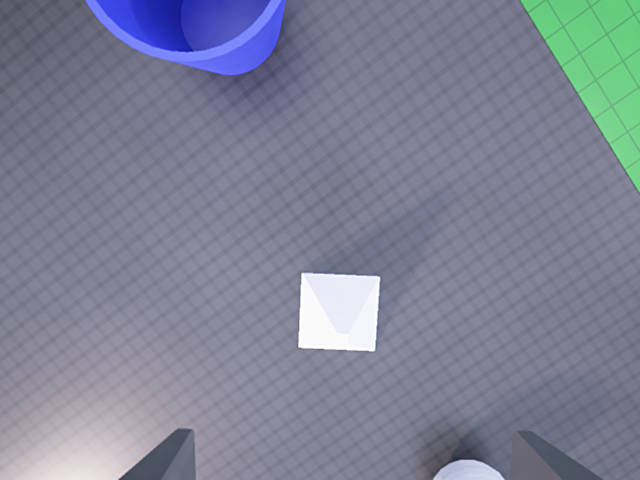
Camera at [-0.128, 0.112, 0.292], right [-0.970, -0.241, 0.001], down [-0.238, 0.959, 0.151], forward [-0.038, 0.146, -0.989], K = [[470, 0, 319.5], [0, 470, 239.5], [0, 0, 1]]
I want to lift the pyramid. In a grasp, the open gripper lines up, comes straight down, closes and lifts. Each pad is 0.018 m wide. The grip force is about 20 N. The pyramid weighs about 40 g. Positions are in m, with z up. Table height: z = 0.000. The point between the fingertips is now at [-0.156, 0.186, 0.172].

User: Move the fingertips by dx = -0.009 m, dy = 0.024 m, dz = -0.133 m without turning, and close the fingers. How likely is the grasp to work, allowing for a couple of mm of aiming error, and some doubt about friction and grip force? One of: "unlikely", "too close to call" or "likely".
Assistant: likely

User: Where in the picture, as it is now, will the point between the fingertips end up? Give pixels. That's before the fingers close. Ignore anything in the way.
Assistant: [340, 355]

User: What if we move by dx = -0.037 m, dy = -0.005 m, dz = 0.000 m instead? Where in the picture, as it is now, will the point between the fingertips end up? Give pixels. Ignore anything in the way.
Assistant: [484, 469]
